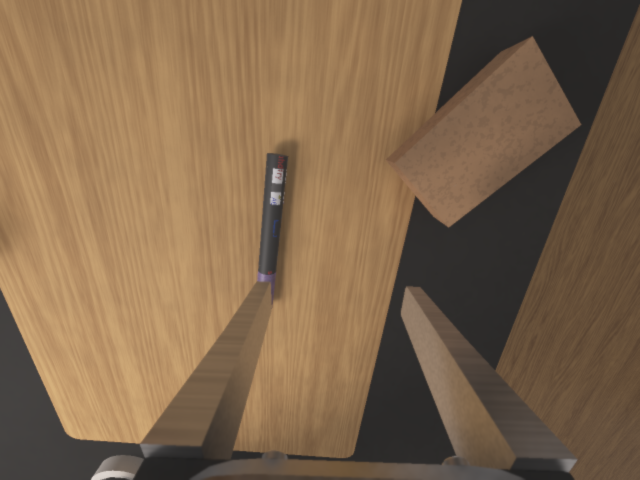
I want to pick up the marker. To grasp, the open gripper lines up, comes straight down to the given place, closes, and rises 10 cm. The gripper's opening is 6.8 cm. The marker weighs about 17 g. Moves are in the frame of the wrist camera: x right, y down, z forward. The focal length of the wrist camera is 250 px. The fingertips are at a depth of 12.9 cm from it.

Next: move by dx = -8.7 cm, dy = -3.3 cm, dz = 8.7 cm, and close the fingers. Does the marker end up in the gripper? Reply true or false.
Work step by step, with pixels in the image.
Open fingertips: (189, 235) and (268, 237)
Their height above the table: 0.7 cm
Way in: a finger hits the marker at (268, 234).
Answer: false

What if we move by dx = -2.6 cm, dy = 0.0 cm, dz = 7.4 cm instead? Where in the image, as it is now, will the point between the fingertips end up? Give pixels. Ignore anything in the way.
(298, 276)

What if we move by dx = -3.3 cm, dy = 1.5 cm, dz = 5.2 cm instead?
(286, 302)

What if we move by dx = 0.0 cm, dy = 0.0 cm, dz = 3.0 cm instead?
(333, 286)
